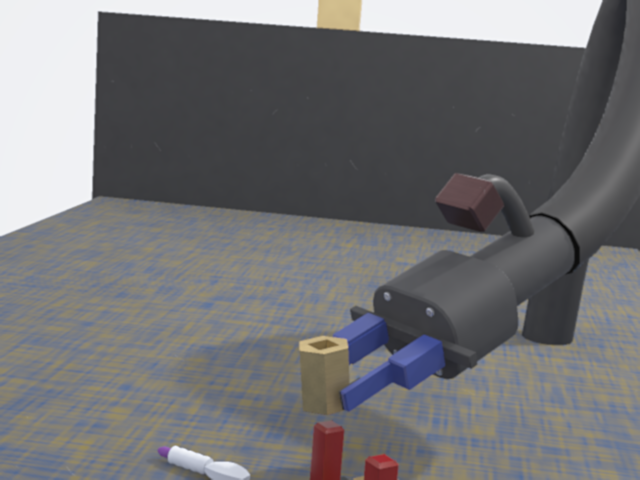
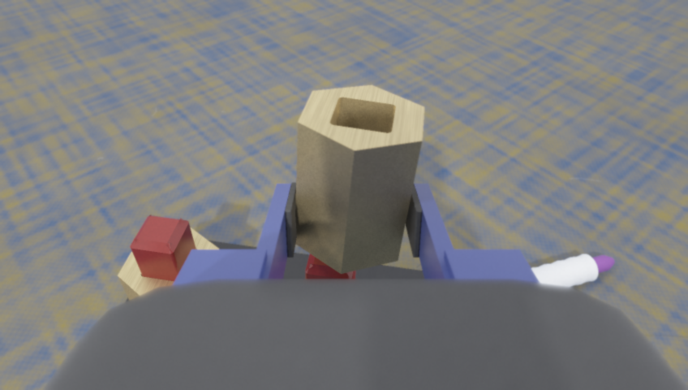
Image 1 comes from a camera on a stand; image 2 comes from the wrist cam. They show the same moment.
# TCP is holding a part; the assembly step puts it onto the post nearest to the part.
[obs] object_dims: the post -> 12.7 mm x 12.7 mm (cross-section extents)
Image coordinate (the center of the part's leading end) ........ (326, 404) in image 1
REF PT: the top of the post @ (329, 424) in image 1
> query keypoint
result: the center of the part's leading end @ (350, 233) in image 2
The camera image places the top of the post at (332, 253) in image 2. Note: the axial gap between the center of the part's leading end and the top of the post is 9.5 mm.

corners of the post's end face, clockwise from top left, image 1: (316, 422), (332, 419), (342, 426), (326, 429)
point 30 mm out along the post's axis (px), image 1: (333, 371)
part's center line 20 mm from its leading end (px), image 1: (324, 370)
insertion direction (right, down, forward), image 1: [-0.07, 0.98, 0.19]
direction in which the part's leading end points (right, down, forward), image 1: [0.05, 0.97, 0.23]
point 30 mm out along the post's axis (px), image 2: (333, 171)
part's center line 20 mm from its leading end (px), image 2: (357, 169)
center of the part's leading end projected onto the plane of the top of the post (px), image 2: (348, 256)
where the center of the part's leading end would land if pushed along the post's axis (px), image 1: (325, 421)

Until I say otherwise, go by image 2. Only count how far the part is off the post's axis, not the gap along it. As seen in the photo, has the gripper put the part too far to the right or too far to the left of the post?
It has put it too far to the right.

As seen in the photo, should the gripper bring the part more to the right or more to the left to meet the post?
It should bring it more to the left.

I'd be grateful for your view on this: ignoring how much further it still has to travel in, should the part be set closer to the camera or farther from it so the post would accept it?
farther

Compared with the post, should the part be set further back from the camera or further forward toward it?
Further back

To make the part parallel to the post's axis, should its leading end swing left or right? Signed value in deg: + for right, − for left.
3

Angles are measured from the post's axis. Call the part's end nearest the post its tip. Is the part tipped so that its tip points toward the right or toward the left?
Its tip points toward the left.

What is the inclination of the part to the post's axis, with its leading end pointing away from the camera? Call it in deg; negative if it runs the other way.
-7

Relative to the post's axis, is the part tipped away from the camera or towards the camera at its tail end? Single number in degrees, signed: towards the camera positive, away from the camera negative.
-7

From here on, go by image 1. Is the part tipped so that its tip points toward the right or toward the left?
Its tip points toward the right.

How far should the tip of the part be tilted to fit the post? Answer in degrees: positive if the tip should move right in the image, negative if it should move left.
-7°
